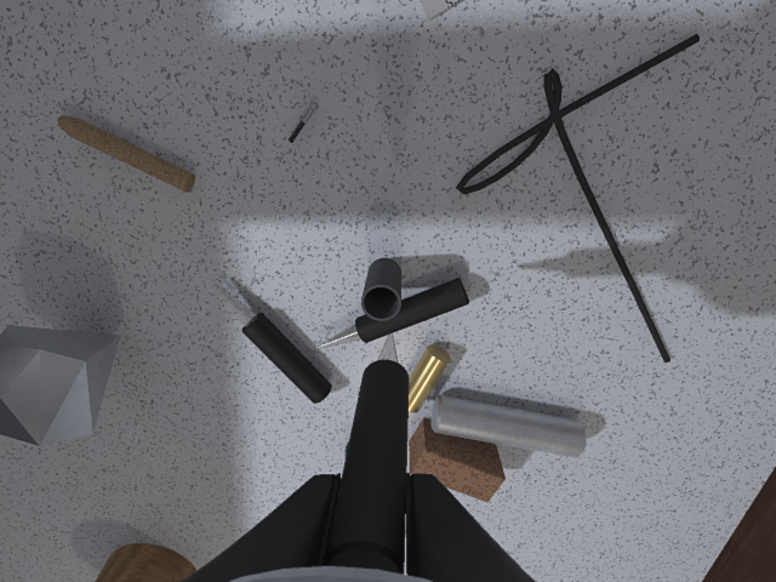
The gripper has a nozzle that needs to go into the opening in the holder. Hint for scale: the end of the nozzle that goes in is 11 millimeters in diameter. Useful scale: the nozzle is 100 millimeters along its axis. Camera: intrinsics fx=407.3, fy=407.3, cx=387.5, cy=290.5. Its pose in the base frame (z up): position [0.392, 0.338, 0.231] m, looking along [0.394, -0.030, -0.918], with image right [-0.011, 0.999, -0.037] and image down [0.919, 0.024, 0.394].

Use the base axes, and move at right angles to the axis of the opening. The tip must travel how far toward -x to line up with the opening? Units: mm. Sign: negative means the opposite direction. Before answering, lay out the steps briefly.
Move to the right ≈ -5.9 mm, along [0.08, 1.00, 0.00]
Move further from the camera ≈ 1.4 mm, along [1.00, -0.08, 0.00]
x: -5.9 × 0.08 + 1.4 × 1.0 = 0.9 mm
Final answer: -0.9
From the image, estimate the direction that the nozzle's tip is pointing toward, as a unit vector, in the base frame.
[0.00, 0.03, -1.00]
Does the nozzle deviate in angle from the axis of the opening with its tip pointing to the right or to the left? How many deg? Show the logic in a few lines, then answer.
Tip at x=390, y=335
50 mm back along its center line: x=381, y=412
If it were straight, that would be at x=385, y=412
The difference has a component of 4.0 px to the left
At about 3.13 px/mm, that's 4.0 / 3.13 = 1.3 mm
Its rear end leans asin(1.3 / 50) = 1° that way, so its tip points to the right
Final answer: right, 1 degree
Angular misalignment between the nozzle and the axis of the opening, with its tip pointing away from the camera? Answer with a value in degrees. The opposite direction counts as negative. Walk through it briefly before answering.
If it were straight, the nozzle would be seen about 29° from end-on
It's seen about 30° from end-on
Its rear end leans 30 - 29 = 1° further from the camera, so its tip points nearer to the camera
Final answer: -1
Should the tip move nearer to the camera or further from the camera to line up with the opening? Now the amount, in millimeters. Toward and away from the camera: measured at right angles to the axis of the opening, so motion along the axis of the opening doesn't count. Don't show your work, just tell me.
further, 1.4 mm
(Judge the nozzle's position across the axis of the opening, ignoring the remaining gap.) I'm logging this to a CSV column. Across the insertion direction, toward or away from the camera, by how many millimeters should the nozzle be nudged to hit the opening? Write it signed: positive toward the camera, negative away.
-1.4
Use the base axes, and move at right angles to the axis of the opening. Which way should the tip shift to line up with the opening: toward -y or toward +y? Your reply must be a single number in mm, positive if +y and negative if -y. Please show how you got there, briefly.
Move to the right ≈ -5.9 mm, along [0.08, 1.00, 0.00]
Move further from the camera ≈ 1.4 mm, along [1.00, -0.08, 0.00]
y: -5.9 × 1.0 + 1.4 × -0.08 = -6.0 mm
Final answer: -6.0
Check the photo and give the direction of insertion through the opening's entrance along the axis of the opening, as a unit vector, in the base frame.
[0.00, 0.00, -1.00]
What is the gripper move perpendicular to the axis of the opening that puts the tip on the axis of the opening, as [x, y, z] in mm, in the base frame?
[1.0, -6.0, 0.0]
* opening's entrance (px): x=381, y=303
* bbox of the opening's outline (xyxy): [363, 287, 398, 318]
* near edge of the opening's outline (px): x=382, y=287
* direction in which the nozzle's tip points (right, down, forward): [0.06, -0.39, 0.92]
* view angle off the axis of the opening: 25 degrees
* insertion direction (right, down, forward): [0.04, -0.39, 0.92]
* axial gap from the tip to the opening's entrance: 34.8 mm
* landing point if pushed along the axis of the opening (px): x=392, y=301
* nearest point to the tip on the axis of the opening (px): x=376, y=337
